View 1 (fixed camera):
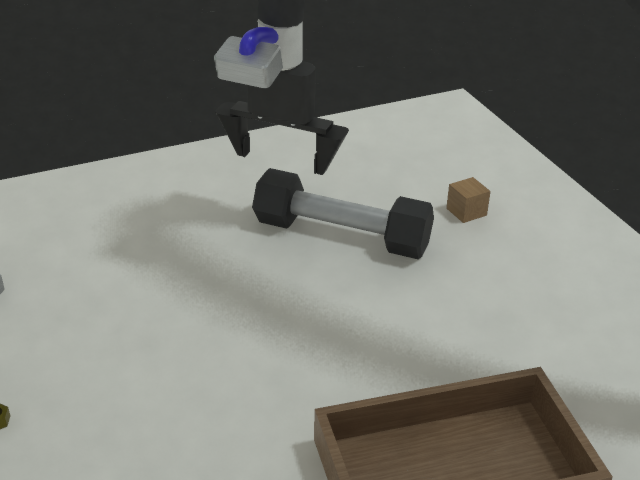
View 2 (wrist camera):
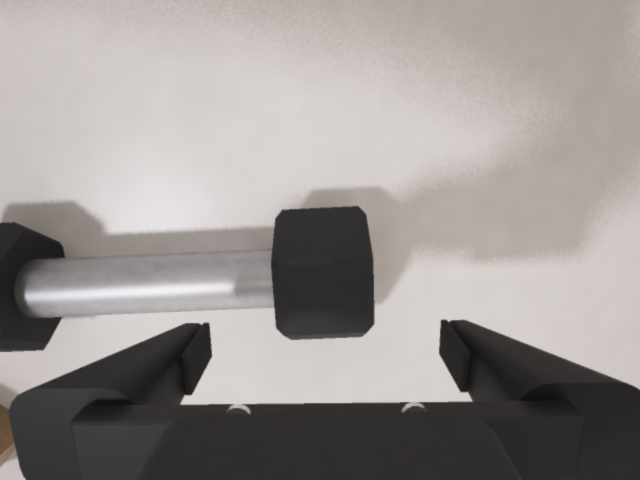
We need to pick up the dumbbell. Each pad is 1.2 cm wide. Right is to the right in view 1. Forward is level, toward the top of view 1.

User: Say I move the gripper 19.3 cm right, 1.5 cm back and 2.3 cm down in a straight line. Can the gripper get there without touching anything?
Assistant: Yes
